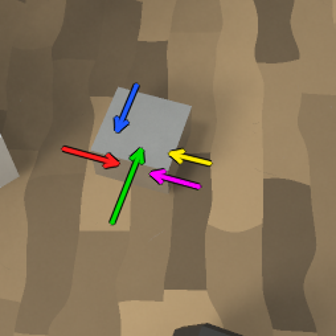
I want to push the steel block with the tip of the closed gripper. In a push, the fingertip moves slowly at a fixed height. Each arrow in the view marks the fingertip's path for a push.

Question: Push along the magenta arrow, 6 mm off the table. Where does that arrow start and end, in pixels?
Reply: From [198, 186] to [152, 173]

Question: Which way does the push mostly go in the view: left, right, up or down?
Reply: left

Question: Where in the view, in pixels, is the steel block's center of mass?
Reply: [143, 140]

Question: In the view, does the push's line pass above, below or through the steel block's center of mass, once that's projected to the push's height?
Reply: Below it

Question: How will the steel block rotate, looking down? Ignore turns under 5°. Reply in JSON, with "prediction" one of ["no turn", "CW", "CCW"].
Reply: {"prediction": "CW"}
